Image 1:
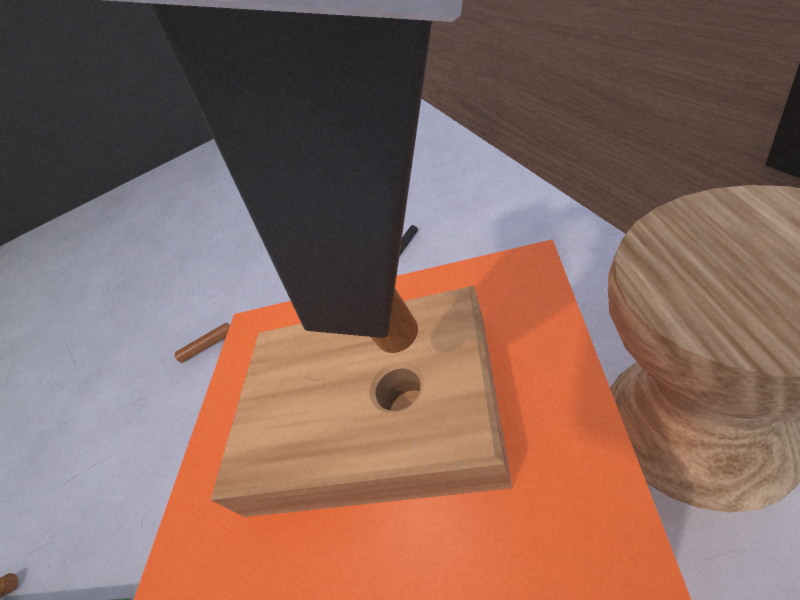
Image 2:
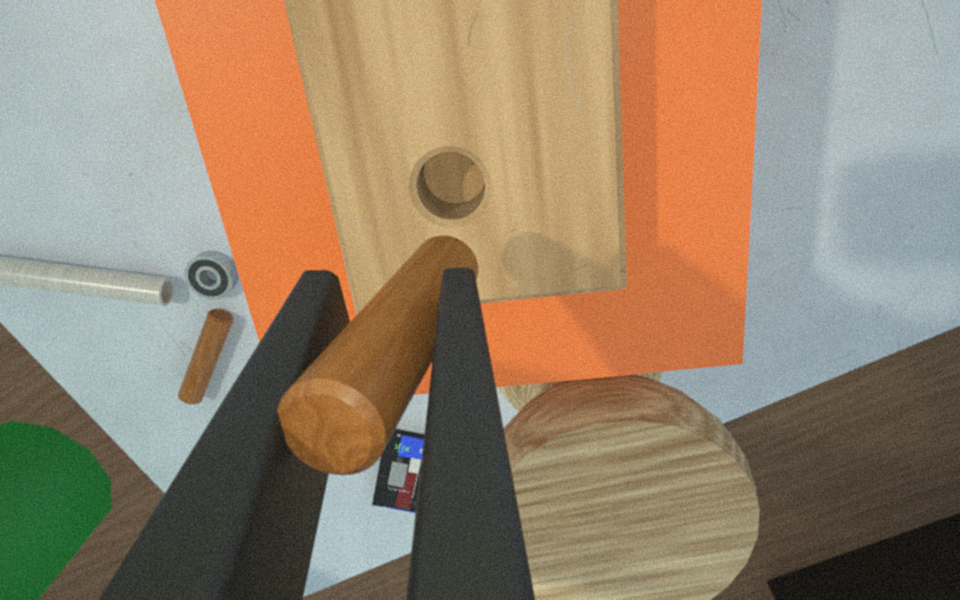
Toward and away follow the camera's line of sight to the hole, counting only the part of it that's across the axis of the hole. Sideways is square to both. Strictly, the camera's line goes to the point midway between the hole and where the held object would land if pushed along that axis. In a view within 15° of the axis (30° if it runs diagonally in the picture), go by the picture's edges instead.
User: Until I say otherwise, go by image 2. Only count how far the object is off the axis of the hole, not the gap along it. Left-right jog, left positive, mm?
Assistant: 3.2 mm
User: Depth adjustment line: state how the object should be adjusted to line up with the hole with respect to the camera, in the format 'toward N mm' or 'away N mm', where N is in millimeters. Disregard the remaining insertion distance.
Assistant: toward 7.1 mm
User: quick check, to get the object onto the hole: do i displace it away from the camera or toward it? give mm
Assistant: toward the camera, 7.1 mm
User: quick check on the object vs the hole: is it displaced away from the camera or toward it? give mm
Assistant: away from the camera, 7.1 mm
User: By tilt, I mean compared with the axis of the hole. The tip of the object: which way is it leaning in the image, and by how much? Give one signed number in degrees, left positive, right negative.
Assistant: -9°
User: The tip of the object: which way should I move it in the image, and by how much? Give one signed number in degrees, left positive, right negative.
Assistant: 9°
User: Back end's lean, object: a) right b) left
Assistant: b
